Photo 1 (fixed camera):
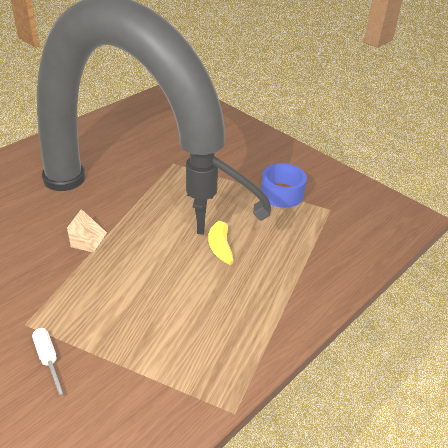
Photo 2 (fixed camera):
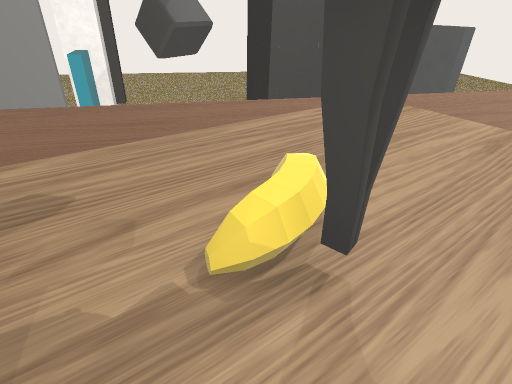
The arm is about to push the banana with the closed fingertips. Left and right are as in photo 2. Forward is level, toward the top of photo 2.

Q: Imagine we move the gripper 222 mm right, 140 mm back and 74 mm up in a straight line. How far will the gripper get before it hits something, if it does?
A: All the way
